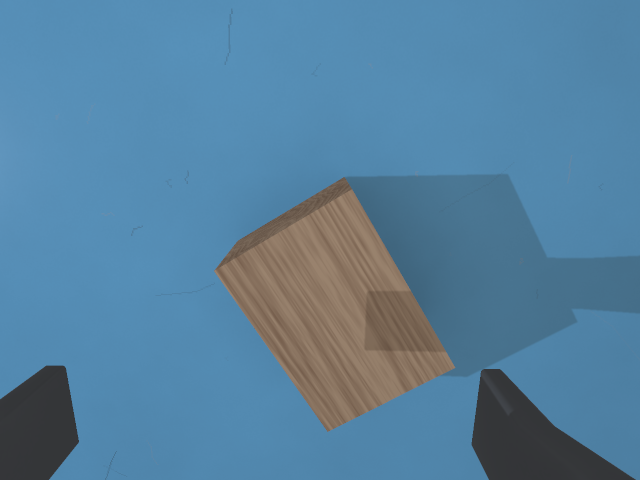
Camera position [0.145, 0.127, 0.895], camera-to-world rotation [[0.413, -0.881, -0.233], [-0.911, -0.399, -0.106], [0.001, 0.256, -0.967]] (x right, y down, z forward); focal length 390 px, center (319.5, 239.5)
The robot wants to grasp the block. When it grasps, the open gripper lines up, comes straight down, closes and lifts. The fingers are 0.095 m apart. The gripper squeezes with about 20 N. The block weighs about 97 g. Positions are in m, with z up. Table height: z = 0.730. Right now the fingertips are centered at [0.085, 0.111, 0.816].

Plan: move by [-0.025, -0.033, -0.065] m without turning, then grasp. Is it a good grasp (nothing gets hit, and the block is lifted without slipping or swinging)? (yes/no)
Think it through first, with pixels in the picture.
Open fingertips: [229, 376] and [455, 378]
Their height above the table: 0.021 m
Way in: clear.
The fingers overlap it by 0.019 m from their tips.
They meet a corner or a slope.
That's too steep for friction to hold.
Answer: no
